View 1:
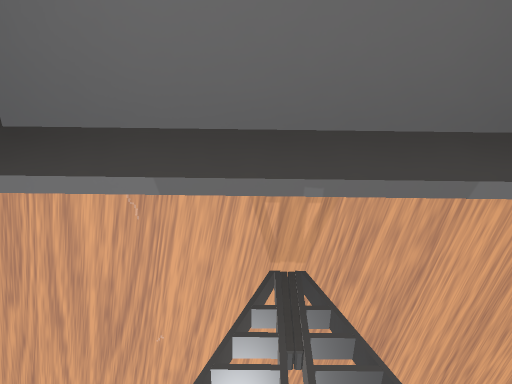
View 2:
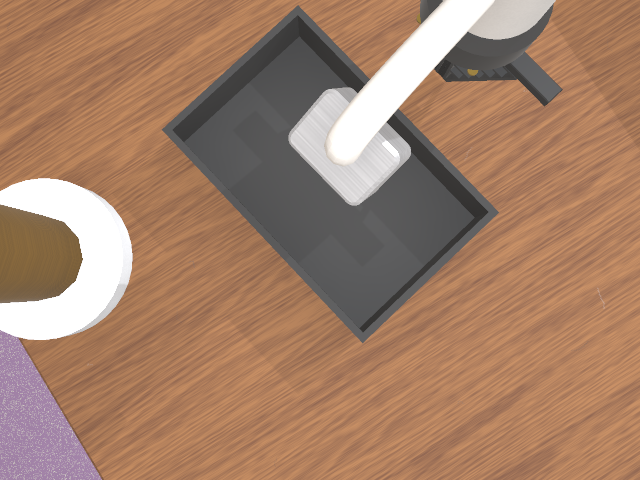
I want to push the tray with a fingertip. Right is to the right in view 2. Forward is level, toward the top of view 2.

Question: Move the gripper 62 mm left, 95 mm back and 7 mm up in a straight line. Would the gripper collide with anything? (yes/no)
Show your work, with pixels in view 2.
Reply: Path of the gripper's tip: (443, 71) to (340, 230)
Height above the table: 4 mm to 12 mm
After 42 mm, a finger hits the tray at (413, 126).
Answer: yes
